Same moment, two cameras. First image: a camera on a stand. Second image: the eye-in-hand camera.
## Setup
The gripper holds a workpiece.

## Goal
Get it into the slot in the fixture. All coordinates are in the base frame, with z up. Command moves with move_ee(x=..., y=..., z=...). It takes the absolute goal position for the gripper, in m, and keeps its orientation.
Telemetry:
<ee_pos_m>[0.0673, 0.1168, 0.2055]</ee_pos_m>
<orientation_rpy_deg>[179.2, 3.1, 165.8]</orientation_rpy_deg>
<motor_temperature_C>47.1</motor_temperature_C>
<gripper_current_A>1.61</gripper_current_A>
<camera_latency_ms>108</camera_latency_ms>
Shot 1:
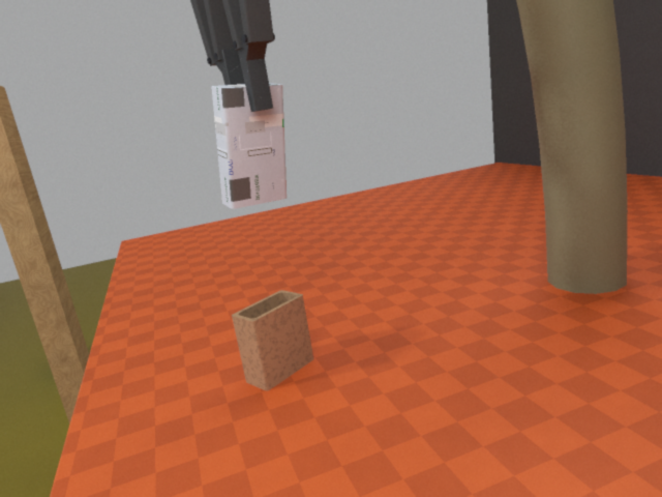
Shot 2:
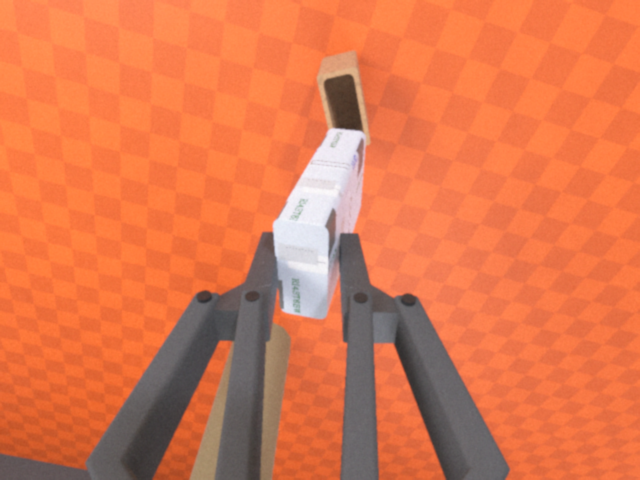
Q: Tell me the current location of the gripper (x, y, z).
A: [0.0673, 0.1168, 0.2055]
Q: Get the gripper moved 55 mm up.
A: move_ee(x=0.0673, y=0.1168, z=0.2605)
